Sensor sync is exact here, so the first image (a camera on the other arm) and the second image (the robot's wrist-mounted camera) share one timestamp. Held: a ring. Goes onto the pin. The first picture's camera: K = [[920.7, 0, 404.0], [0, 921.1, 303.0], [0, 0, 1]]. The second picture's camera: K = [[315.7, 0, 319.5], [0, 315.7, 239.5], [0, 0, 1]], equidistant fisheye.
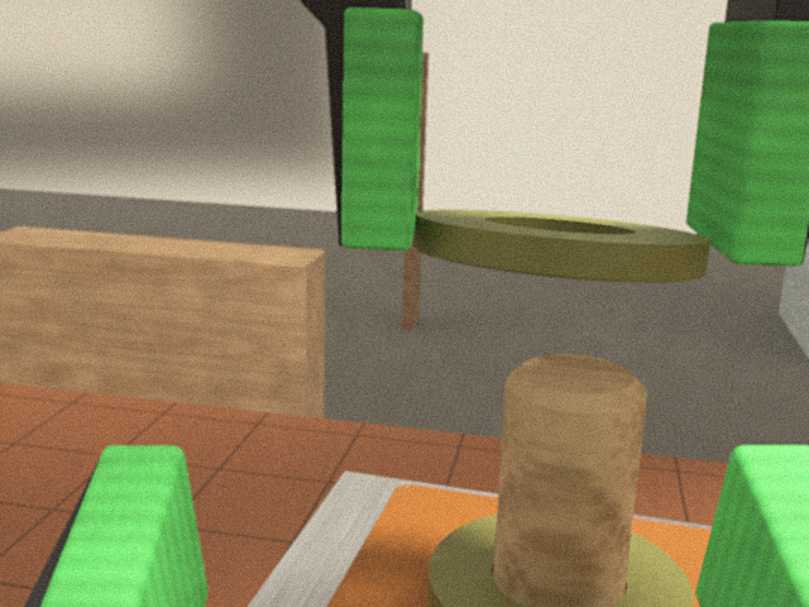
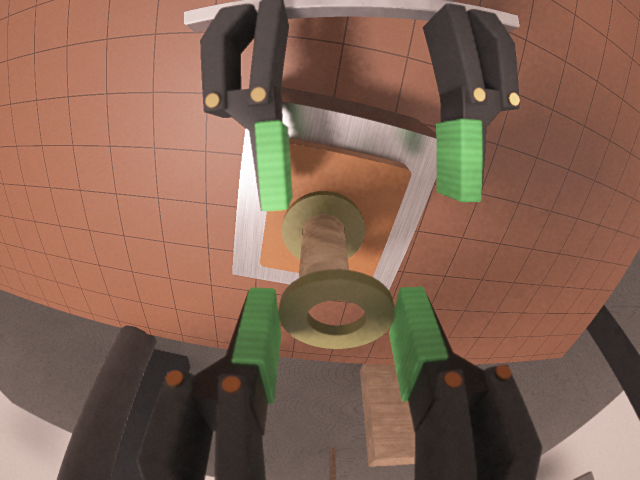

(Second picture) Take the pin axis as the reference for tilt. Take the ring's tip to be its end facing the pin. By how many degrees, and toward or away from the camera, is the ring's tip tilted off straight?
6 degrees, toward the camera.
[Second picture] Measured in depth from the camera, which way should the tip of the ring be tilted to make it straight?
Away from the camera
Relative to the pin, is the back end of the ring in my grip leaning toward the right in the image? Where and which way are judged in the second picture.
No
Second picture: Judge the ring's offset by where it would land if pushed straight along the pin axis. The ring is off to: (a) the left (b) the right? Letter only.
b
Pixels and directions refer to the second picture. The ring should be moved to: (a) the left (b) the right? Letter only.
a
